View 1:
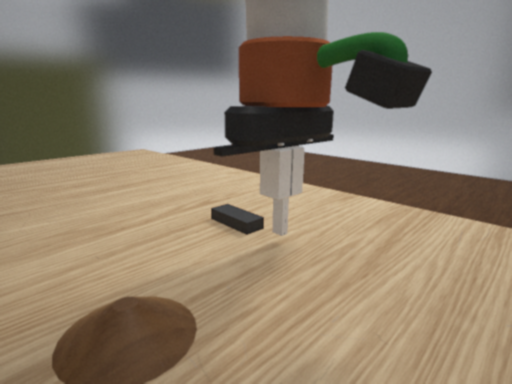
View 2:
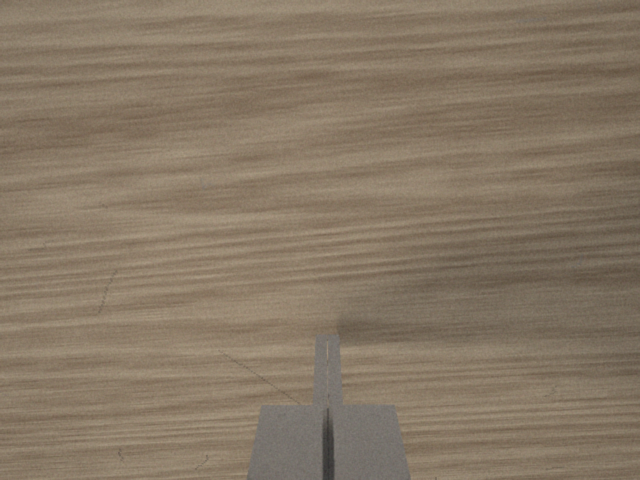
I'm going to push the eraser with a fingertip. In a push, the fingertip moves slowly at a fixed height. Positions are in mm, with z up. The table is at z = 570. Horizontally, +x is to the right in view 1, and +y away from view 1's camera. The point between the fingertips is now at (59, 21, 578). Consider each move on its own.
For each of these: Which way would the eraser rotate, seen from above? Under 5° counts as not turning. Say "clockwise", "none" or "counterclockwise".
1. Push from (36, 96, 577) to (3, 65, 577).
counterclockwise
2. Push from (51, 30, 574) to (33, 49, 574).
none
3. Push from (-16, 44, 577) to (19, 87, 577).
clockwise
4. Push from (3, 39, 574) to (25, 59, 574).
counterclockwise
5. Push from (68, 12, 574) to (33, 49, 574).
none
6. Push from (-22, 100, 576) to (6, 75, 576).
none
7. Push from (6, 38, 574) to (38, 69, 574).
counterclockwise
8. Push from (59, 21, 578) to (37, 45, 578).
none
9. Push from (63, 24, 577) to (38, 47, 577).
none
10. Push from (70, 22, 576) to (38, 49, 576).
none
